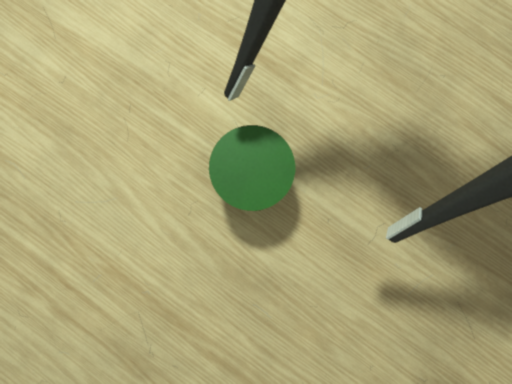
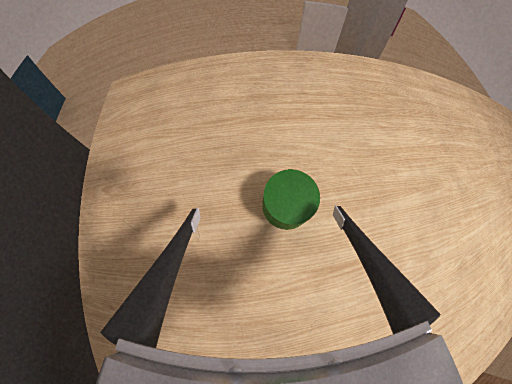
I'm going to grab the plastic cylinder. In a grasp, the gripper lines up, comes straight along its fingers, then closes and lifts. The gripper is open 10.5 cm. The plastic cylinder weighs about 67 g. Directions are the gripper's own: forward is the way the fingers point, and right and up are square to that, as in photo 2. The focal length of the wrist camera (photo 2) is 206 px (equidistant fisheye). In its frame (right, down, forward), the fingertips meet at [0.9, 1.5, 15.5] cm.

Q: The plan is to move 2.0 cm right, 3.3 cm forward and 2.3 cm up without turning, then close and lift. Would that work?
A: No
